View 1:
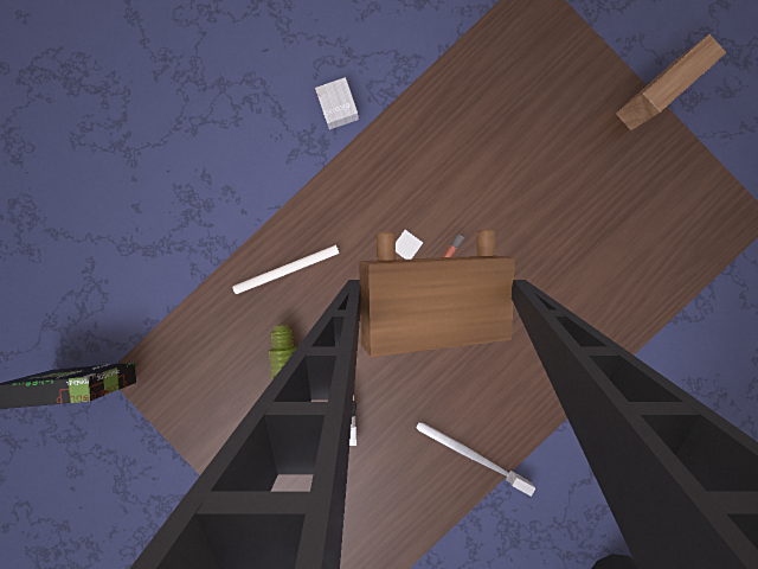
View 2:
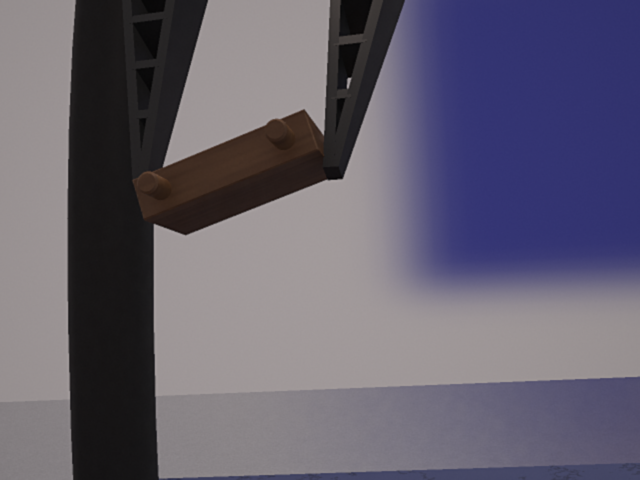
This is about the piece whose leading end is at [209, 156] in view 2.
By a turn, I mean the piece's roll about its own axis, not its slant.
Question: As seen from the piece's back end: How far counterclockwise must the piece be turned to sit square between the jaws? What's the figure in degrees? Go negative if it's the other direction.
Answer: +17.8
